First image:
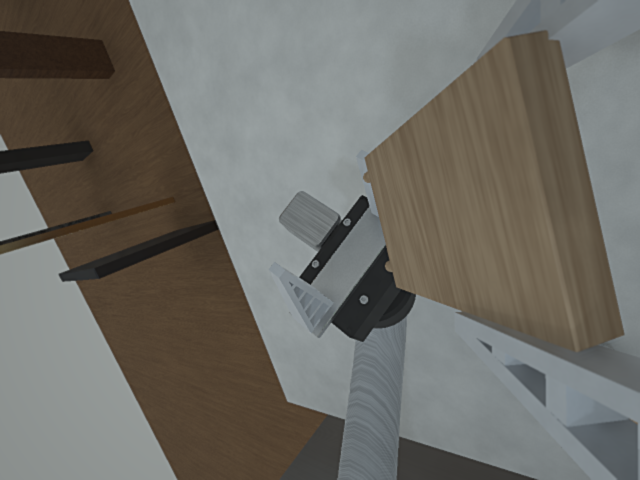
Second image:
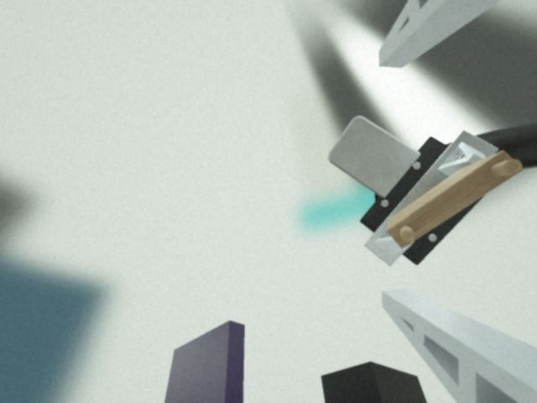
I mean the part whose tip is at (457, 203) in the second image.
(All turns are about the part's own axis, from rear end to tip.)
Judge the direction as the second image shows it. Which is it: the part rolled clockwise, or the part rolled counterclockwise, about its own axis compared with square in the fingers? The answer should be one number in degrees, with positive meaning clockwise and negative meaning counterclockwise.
14
